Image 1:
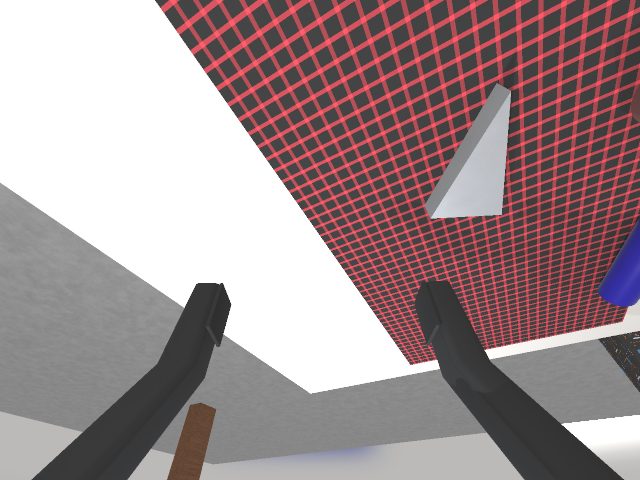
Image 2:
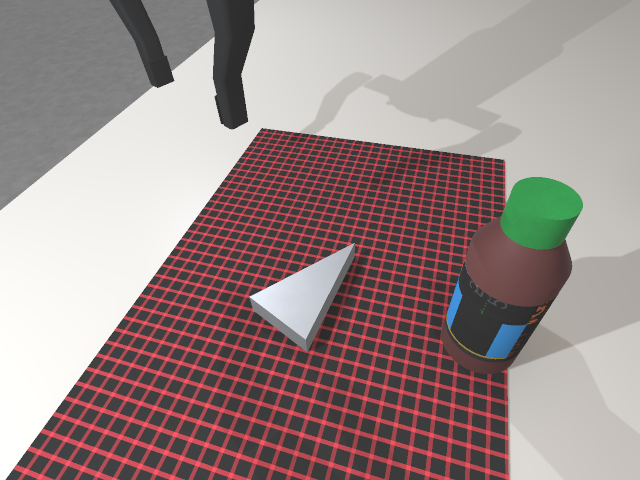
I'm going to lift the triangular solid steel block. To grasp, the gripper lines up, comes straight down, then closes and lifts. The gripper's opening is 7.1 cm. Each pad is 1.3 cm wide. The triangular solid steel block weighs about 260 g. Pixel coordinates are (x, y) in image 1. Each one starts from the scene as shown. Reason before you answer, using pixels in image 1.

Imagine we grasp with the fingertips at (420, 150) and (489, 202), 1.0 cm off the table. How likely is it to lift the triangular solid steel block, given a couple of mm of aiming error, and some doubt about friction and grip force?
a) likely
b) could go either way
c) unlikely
Way in: a finger hits the triangular solid steel block at (502, 202).
Answer: c

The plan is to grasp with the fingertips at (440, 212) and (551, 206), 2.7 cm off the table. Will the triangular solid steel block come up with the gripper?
Way in: clear.
Between the pads: nothing. They close 1.1 cm short of it.
Answer: No
